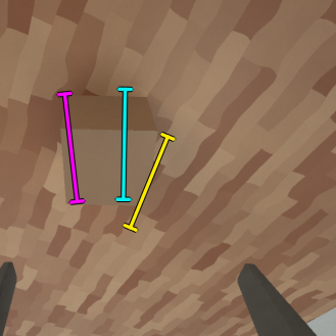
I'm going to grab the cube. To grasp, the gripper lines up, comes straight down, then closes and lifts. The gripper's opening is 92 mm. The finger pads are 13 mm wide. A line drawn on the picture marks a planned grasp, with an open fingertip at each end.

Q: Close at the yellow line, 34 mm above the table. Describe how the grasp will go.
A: A finger catches its edge, and pushes it aside.
